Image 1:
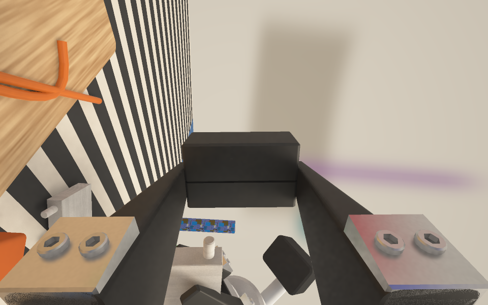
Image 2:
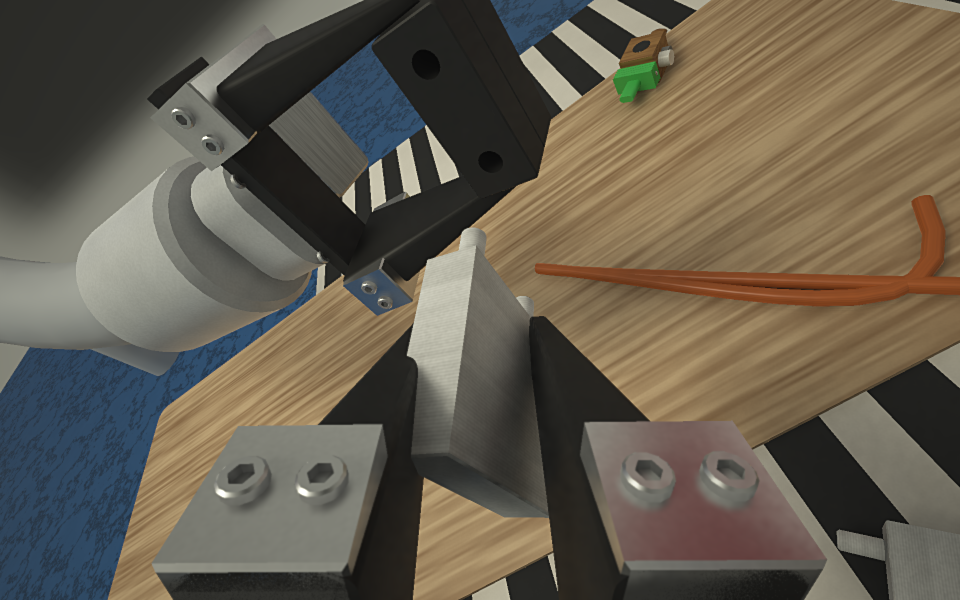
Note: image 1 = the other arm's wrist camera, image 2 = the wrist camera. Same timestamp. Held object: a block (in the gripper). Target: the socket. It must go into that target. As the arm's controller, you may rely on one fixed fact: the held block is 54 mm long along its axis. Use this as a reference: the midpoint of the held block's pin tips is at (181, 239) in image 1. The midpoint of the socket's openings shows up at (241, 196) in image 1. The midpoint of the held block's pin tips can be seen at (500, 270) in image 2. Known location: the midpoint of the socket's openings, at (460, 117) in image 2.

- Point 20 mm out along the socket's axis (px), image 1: (241, 230)
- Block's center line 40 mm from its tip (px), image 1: (182, 290)
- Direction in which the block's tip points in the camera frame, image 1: [0.09, -0.91, -0.41]
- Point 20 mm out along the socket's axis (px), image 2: (438, 165)
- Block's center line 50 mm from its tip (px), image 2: (483, 471)
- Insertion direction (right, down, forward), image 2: [0.23, -0.77, 0.59]
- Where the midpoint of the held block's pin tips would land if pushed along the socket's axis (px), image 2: (516, 208)
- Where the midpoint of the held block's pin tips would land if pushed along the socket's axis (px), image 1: (176, 198)
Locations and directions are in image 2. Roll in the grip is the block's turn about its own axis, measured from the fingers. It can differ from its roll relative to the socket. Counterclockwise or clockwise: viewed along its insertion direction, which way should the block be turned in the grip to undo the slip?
It should be turned clockwise in the grip.
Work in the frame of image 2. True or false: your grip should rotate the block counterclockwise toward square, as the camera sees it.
False
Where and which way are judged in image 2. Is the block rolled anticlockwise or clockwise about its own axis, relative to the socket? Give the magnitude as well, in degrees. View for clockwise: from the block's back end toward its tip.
Clockwise, 5°
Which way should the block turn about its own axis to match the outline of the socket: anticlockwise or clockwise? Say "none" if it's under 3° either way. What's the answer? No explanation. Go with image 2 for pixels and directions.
Anticlockwise
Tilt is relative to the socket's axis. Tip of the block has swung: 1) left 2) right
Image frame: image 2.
1
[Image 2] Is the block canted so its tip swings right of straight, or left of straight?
Left
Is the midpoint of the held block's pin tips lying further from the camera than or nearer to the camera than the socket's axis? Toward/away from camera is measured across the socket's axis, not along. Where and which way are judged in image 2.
Further
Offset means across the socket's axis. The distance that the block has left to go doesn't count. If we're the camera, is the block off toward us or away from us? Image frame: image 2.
away from us
